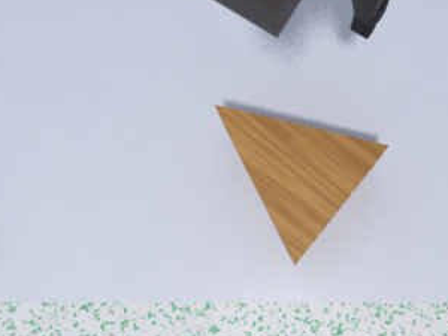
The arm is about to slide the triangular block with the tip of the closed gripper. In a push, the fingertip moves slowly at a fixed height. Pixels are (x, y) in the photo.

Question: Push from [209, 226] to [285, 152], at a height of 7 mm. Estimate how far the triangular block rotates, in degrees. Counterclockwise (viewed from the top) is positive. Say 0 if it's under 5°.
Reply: -46
